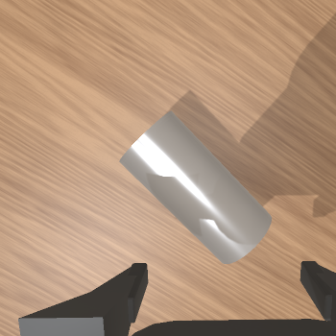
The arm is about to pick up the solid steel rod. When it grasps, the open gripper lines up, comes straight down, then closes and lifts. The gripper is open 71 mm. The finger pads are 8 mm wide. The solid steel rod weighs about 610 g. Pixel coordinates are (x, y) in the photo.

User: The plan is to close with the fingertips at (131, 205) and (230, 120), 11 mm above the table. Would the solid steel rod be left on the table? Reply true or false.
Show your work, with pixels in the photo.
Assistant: Way in: clear.
The fingers overlap it by 26 mm from their tips.
Width at the pads: 36 mm
Once gripped, the pads press on it head-on.
Weight: about 610 g
Center of mass: (197, 188), 15 mm horizontally from the middle of where it's gripped
The pads can hold that.
Answer: false
